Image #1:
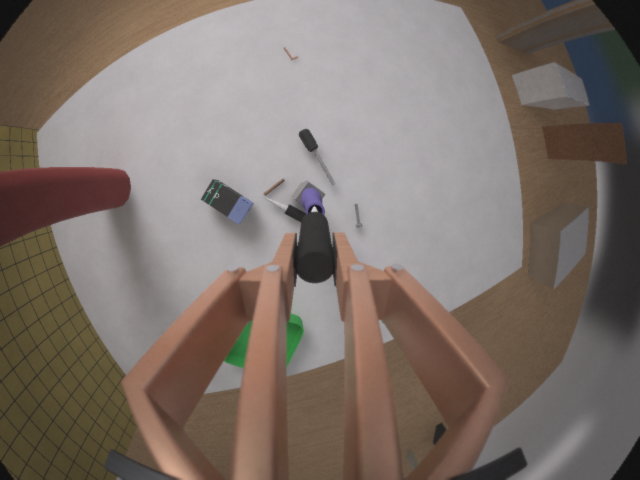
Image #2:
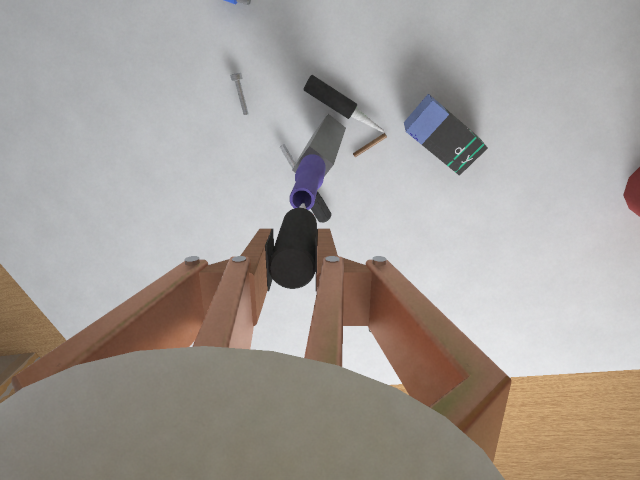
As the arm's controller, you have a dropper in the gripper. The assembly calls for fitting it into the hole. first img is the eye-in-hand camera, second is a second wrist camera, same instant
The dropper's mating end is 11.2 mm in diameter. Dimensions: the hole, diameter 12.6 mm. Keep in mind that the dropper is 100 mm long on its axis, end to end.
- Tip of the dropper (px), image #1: [314, 207]
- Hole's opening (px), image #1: [315, 211]
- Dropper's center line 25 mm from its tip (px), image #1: [314, 216]
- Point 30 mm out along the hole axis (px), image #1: [318, 220]
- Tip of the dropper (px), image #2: [303, 204]
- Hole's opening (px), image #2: [301, 199]
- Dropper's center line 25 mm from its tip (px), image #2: [301, 215]
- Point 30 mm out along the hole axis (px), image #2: [296, 216]
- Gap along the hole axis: 0 mm
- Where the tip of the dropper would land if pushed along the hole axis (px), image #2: [303, 204]
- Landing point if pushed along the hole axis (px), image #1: [314, 207]
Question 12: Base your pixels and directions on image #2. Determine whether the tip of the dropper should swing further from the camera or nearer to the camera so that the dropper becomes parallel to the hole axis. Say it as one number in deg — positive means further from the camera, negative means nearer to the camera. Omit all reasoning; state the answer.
-6
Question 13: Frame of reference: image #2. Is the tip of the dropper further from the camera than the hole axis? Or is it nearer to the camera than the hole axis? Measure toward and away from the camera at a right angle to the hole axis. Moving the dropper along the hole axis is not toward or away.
Further
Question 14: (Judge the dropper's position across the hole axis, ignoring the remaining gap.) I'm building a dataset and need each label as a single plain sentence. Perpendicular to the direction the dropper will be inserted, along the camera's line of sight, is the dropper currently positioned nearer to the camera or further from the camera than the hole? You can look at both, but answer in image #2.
It is positioned further from the camera.
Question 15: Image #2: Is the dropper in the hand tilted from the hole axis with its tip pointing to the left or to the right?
Left
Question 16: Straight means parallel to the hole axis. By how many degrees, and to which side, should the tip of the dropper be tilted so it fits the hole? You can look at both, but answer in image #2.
2° to the right
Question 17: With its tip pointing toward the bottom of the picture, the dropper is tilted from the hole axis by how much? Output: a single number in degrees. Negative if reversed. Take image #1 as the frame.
-5
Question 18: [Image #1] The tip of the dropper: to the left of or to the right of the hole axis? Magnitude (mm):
1 mm left
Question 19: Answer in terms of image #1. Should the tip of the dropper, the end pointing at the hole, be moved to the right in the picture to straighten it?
No
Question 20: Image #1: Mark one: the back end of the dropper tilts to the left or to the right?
left
